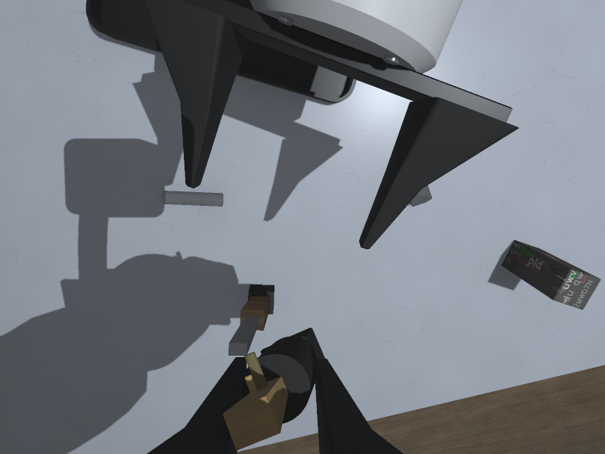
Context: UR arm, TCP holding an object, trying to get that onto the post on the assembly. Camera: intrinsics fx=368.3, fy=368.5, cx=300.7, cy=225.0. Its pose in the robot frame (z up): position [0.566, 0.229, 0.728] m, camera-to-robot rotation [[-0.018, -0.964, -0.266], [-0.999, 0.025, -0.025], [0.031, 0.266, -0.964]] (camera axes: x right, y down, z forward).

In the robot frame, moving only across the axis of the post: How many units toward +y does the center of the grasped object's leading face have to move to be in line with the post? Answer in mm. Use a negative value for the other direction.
25.0
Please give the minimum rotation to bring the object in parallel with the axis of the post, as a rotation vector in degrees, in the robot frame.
[11, -2, -4]
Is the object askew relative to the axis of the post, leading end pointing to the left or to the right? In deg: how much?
Right, 12 degrees
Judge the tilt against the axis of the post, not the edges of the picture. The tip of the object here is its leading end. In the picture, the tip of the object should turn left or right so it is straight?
left
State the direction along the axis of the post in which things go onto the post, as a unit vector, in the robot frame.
[-0.34, 0.02, -0.94]
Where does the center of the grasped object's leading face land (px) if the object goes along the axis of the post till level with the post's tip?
[299, 348]
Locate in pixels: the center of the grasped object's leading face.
[300, 351]
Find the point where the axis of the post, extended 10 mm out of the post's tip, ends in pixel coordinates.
[234, 356]
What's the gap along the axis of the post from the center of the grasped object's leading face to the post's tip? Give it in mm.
5.4 mm
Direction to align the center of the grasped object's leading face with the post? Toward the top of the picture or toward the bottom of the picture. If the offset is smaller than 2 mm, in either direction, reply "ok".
ok
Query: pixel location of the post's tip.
[237, 349]
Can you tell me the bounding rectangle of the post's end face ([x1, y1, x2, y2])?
[229, 344, 245, 354]
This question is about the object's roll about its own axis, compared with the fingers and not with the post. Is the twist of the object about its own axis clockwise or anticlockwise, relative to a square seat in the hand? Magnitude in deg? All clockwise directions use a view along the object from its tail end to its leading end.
Anticlockwise, 26 degrees
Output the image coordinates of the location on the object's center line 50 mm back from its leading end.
[269, 397]
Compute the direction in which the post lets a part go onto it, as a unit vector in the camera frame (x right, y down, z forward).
[-0.04, 0.08, 1.00]
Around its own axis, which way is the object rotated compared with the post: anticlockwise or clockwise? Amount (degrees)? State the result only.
Anticlockwise, 26 degrees
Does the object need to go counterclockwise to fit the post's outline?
No
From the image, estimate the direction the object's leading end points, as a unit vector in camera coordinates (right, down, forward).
[0.16, 0.10, 0.98]
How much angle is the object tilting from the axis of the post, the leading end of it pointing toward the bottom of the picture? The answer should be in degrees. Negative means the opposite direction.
1
